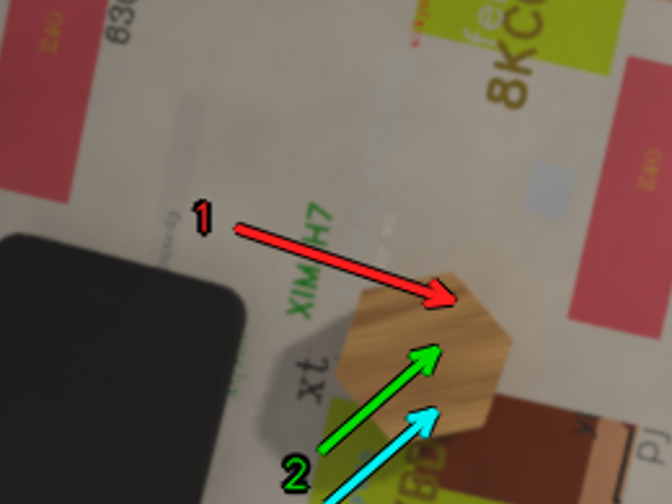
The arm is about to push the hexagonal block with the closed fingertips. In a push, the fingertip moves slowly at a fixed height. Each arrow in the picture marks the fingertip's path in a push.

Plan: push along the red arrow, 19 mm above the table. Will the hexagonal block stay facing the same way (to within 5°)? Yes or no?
No
